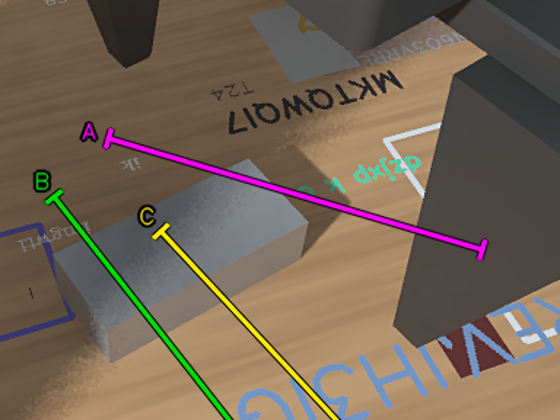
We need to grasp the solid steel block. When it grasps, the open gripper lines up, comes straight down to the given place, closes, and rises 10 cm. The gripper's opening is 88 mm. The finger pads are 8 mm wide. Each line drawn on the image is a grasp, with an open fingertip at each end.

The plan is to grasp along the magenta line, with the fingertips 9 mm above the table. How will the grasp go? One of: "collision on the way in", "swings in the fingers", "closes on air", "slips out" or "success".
slips out
